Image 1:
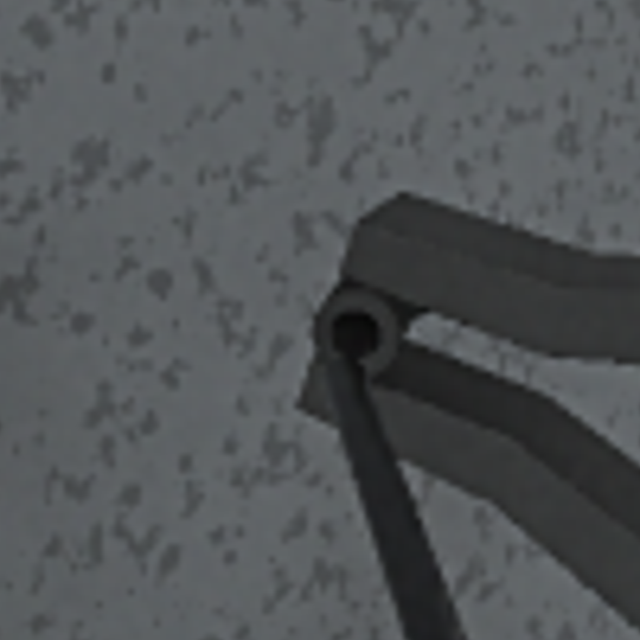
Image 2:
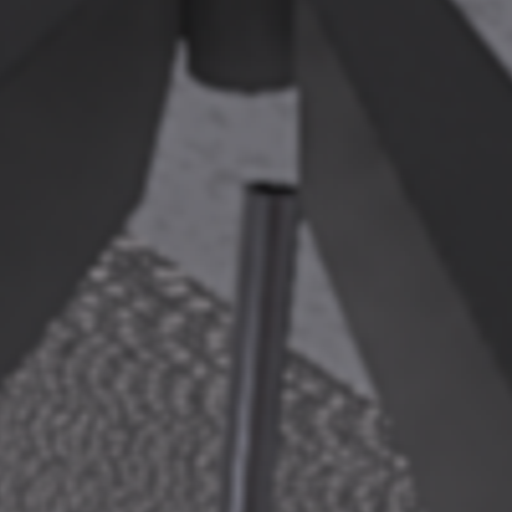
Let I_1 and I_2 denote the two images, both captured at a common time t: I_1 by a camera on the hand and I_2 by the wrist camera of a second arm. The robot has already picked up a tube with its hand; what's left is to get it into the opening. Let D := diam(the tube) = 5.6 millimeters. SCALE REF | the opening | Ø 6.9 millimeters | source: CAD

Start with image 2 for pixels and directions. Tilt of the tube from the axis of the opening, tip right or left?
Right
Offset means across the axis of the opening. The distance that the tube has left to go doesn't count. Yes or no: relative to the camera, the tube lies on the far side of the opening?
No
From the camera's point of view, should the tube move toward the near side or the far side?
Toward the far side.
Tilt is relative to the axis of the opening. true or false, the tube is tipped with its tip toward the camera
false
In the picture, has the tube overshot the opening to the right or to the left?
It has overshot to the right.
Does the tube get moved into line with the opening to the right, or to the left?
left
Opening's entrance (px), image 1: [355, 334]
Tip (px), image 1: [344, 378]
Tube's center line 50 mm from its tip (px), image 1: [393, 520]
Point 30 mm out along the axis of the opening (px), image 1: [309, 405]
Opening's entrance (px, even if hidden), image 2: [250, 66]
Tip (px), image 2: [272, 188]
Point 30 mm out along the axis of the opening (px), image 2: [257, 340]
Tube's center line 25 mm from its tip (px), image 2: [250, 437]
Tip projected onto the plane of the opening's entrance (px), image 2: [270, 74]
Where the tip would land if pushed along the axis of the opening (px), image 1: [361, 351]
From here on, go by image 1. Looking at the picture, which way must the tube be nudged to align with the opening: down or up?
Up
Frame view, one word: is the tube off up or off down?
down
